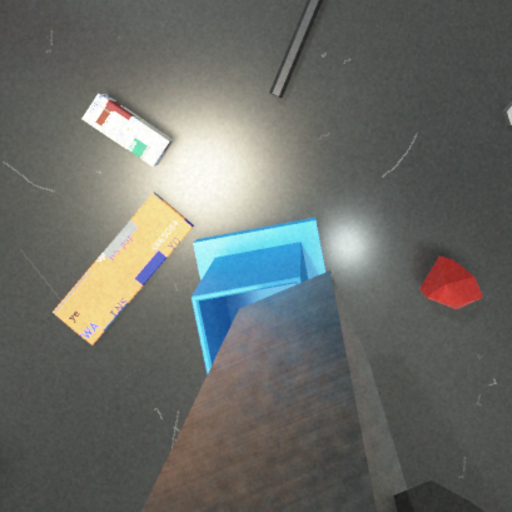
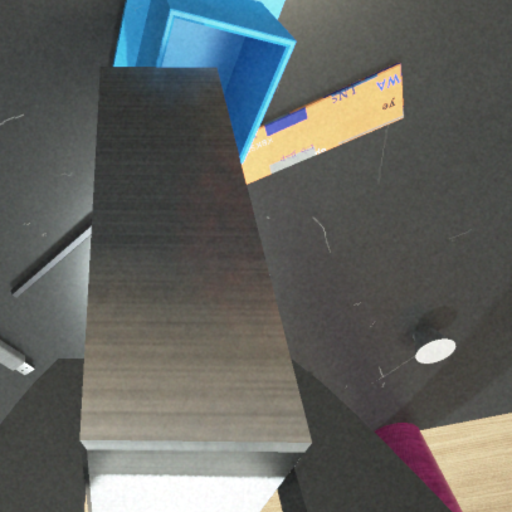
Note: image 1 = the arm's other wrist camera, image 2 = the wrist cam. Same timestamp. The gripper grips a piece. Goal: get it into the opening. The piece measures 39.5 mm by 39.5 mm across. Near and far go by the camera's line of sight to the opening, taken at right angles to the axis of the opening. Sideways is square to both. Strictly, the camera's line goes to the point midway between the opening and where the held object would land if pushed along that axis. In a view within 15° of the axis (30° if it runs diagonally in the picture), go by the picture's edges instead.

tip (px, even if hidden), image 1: (304, 335)
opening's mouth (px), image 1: (256, 340)
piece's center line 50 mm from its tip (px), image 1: (302, 394)
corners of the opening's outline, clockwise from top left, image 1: (197, 301), (295, 284), (314, 379), (217, 396)
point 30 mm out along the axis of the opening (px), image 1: (248, 378)
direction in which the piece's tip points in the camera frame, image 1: [0.04, 0.05, 1.00]
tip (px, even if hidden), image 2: (154, 121)
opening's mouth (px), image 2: (210, 95)
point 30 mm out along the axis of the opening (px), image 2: (224, 127)
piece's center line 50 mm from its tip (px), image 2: (160, 206)
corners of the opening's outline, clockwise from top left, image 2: (175, 18), (287, 47), (240, 157), (143, 137)
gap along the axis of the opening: 18.3 mm
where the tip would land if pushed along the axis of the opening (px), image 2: (150, 101)
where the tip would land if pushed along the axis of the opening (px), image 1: (304, 315)

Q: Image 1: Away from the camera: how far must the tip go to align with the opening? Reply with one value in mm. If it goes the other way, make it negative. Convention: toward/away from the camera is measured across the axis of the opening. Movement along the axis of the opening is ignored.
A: 13.7

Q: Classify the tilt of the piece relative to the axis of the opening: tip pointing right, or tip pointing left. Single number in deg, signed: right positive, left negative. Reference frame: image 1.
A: 1

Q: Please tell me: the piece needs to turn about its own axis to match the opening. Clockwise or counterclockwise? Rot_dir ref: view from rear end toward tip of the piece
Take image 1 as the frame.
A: clockwise

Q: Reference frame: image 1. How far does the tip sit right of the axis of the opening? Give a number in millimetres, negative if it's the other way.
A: 19.6

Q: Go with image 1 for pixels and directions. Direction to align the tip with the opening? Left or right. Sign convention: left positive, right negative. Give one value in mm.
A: 19.6

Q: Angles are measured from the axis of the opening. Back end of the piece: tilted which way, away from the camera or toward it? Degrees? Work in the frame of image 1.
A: Toward the camera, 6°
